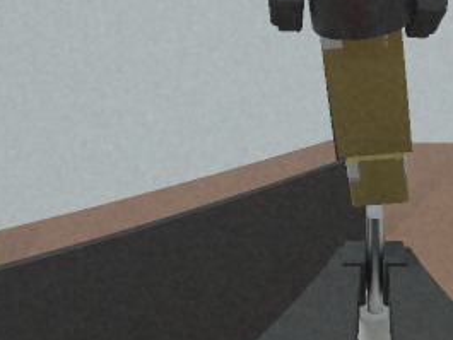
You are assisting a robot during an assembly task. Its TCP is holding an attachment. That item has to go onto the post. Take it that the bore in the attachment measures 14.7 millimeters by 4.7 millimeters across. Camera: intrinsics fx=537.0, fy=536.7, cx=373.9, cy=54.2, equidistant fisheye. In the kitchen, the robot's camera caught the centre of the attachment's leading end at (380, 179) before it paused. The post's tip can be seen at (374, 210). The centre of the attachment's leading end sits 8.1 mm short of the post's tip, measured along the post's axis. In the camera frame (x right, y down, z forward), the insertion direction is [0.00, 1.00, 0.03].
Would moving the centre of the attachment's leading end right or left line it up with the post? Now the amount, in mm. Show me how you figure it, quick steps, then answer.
Leading end at (380, 179), post at (374, 210)
Gap along the axis ≈ 8.1 mm
Pushed straight on, it lands at (380, 206)
Its miss has a component of 6.2 px right
Scale that way ≈ 3.59 px/mm
Offset = 6.2 / 3.59 = 1.7 mm
Final answer: 1.7 mm left
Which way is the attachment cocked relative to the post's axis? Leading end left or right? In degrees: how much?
6° right
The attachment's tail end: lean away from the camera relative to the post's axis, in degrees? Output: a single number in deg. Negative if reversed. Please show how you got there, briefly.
If it were straight, the attachment would be seen about 75° from end-on
It's seen about 57° from end-on
Its tail end leans 75 - 57 = 18° towards the camera, so its leading end points away from the camera
Final answer: -18
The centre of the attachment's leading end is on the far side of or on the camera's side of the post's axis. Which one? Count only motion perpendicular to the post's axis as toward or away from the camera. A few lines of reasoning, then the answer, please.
Leading end at (380, 179), post at (374, 210)
Gap along the axis ≈ 8.1 mm
Pushed straight on, it lands at (380, 206)
Its miss has a component of 4.0 px away from the camera
Scale that way ≈ 1.09 px/mm
Offset = 4.0 / 1.09 = 3.7 mm
Final answer: Far side
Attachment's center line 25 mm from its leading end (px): (371, 98)
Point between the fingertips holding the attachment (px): (357, 21)
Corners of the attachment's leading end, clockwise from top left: (356, 158), (405, 154), (409, 202), (352, 207)
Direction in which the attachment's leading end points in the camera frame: [0.10, 0.93, 0.34]
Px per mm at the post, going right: 3.6
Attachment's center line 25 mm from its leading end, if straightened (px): (381, 90)
